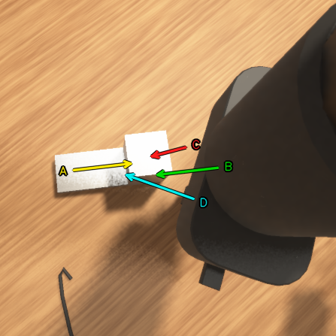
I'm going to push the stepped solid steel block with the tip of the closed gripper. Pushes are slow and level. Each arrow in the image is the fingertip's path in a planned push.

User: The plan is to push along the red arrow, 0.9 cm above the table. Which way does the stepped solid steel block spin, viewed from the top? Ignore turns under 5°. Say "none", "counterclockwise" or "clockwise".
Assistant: none
